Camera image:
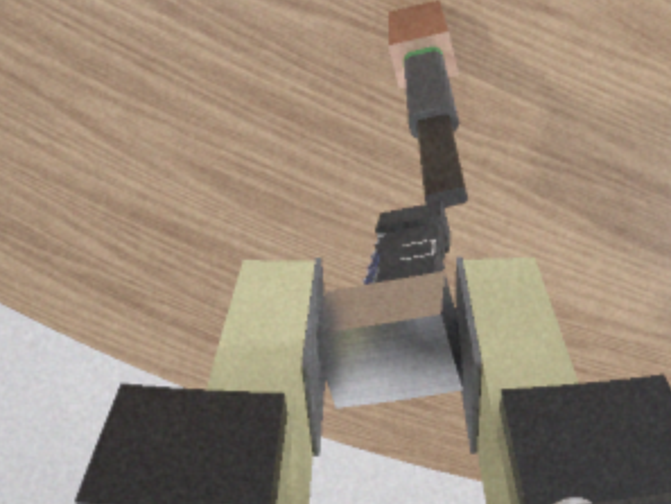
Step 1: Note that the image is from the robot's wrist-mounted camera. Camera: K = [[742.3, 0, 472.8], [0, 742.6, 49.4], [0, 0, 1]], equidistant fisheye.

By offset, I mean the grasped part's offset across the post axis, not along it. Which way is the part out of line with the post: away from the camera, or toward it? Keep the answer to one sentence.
It is out of line toward the camera.
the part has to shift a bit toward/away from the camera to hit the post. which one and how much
away, 1.1 mm
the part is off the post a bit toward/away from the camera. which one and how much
toward, 1.1 mm
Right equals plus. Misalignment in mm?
-8.4 mm
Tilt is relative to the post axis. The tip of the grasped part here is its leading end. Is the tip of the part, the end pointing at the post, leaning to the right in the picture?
Yes
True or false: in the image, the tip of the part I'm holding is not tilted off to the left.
True
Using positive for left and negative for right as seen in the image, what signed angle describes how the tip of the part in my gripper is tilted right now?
-6°
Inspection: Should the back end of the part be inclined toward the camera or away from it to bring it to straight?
The back end should be inclined 8° away from the camera.
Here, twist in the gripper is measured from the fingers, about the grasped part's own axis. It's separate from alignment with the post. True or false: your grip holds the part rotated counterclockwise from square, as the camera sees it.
True
